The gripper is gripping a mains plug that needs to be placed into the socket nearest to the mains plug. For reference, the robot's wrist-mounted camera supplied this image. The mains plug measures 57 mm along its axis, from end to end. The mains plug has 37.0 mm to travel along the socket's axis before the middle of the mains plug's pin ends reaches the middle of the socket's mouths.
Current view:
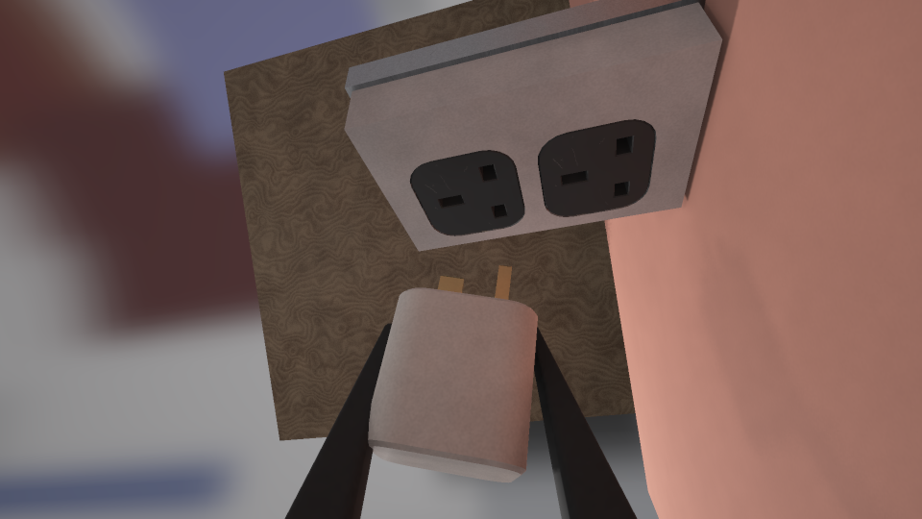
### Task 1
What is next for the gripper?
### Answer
Tilt the mains plug's back end 10 degrees right and 3 degrees toward the camera, pivoting on its tip. Twist it 15 degrees counterclockwise, as seen from its back end. Shift the mains plug 0.9 mm toward the camera. Then push it straight in.
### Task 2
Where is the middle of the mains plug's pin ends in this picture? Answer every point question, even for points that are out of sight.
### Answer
(474, 281)
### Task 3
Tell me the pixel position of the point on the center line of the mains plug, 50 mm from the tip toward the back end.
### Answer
(448, 437)
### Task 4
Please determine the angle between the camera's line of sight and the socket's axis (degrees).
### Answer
48 degrees
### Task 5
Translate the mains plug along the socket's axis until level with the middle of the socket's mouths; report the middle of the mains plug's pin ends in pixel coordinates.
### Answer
(471, 199)
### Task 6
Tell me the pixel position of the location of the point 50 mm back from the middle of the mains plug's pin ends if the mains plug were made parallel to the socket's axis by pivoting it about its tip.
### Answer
(480, 438)
